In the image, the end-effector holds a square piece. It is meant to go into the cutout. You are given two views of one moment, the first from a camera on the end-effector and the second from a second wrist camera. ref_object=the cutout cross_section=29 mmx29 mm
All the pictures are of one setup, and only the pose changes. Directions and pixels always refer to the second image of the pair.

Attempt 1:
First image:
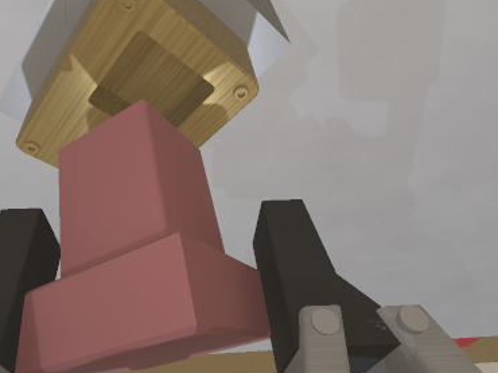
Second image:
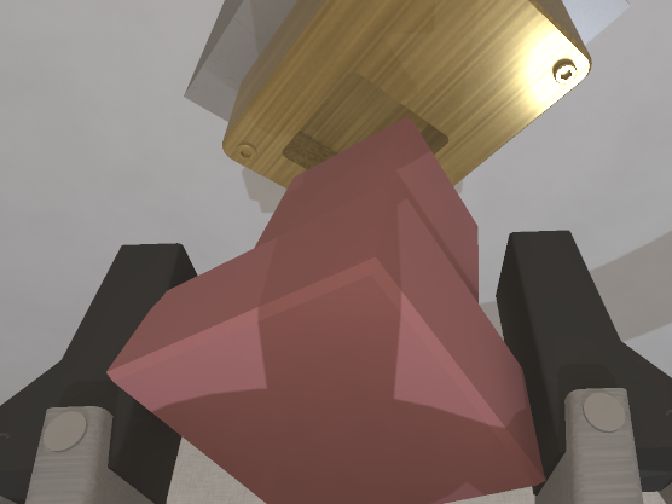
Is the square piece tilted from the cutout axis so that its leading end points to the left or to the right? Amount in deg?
9° right
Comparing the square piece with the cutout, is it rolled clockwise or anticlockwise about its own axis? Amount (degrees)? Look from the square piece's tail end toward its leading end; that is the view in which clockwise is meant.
18° clockwise
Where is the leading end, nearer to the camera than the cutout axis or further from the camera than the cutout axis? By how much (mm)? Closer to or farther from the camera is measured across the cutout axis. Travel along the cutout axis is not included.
3 mm nearer
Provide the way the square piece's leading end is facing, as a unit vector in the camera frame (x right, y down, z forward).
[0.12, -0.58, 0.80]

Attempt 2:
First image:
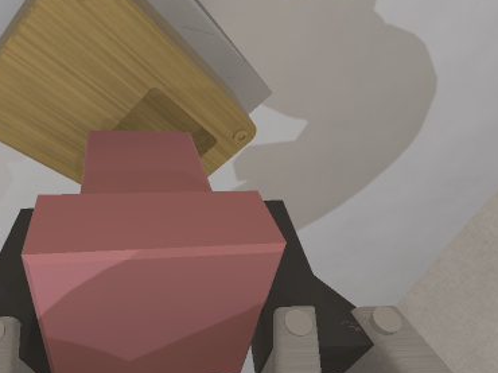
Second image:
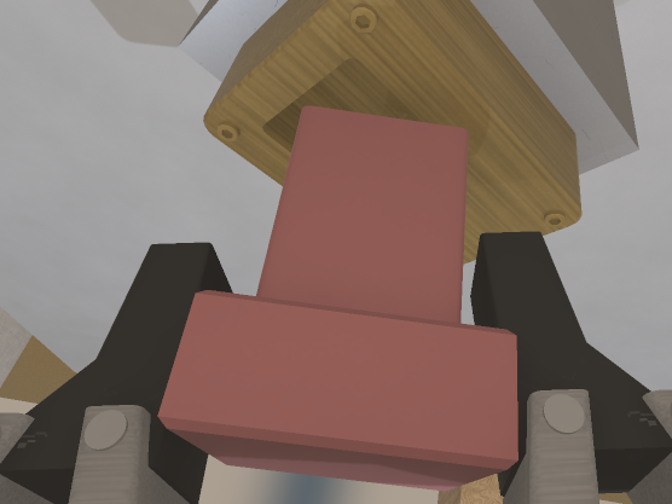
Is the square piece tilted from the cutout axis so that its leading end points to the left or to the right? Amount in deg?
4° left
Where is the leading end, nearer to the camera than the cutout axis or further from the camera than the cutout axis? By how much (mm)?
4 mm nearer
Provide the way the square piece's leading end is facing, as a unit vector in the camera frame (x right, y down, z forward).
[0.10, -0.87, 0.49]

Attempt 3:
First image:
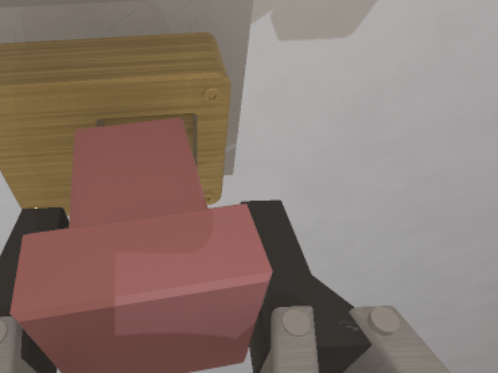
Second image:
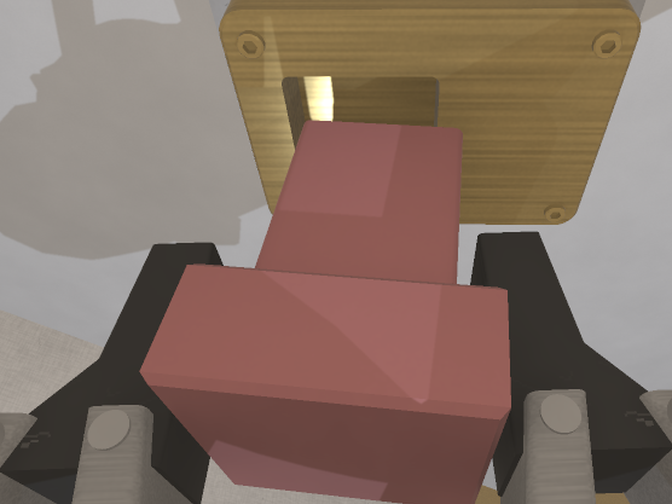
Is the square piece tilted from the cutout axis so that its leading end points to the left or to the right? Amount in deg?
5° right
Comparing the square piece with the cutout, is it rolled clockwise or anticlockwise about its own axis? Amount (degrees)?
0°
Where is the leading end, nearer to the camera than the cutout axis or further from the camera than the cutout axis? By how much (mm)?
3 mm further
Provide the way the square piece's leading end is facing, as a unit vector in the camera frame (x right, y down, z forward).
[0.11, -0.77, 0.63]
